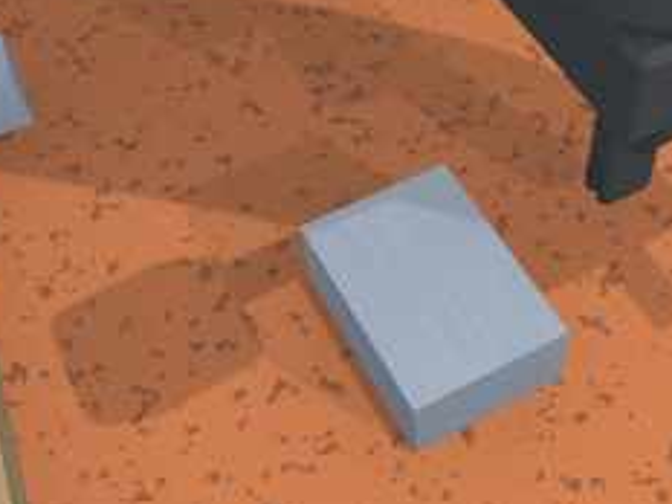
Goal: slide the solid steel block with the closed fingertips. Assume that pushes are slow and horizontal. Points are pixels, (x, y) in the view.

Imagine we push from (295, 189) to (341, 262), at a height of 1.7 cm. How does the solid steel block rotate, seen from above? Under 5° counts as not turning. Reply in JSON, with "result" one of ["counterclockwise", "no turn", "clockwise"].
{"result": "counterclockwise"}
